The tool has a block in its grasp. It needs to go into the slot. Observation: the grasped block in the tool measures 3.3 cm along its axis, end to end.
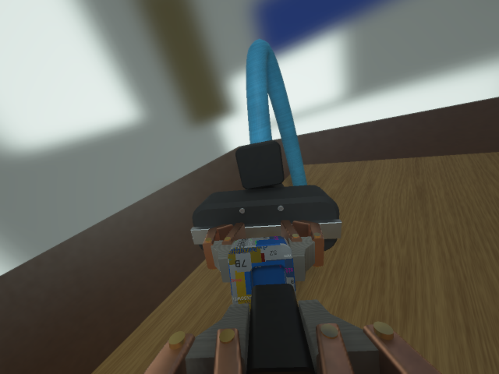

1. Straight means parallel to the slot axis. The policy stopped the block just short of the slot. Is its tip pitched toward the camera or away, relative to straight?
Its tip is pitched toward the camera.
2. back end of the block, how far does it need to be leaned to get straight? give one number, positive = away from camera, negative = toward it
-10°
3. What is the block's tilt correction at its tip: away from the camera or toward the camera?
The tip needs 10° away from the camera.
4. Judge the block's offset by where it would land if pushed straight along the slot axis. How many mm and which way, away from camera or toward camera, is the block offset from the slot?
4.2 mm toward the camera.
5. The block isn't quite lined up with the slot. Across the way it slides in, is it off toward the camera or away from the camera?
toward
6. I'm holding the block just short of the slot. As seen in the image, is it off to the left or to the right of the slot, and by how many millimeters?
To the right, 1.1 mm
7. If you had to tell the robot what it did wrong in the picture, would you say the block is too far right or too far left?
I'd say it's too far right.
